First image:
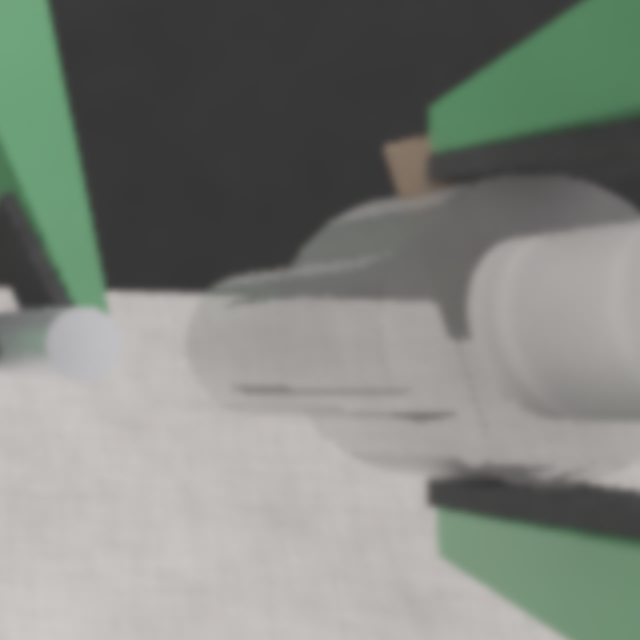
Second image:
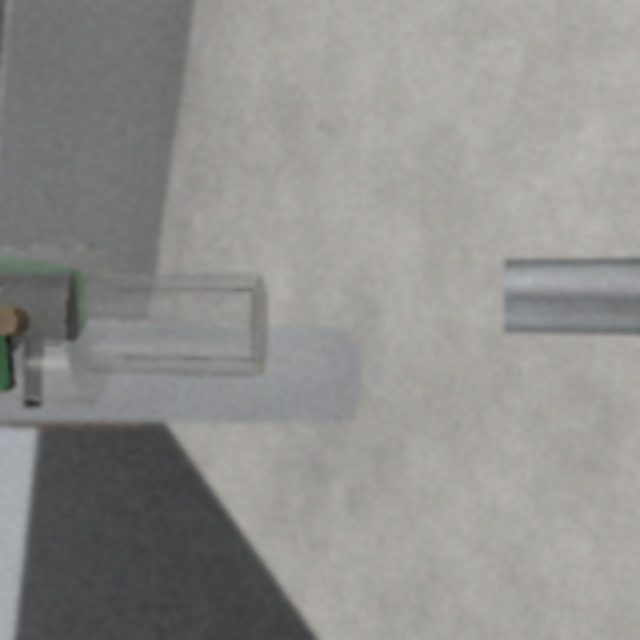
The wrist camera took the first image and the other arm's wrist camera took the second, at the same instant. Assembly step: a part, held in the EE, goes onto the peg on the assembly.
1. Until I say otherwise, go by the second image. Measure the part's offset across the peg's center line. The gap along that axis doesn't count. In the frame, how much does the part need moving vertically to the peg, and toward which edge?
3.7 mm, toward the top edge
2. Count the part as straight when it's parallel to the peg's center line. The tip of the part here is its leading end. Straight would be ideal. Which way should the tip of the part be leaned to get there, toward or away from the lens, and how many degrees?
Toward the lens, 2°
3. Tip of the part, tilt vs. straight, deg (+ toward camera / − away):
-2°
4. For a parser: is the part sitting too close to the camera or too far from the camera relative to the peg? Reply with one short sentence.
It is too far from the camera.
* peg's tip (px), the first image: (84, 344)
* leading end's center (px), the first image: (255, 345)
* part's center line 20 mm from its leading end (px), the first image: (398, 337)
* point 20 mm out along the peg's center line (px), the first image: (176, 345)
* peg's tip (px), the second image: (504, 296)
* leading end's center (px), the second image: (261, 324)
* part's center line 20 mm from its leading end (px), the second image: (107, 323)
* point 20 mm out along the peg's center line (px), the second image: (315, 295)
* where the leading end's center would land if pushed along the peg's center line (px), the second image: (504, 329)
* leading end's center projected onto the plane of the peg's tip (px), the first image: (119, 344)
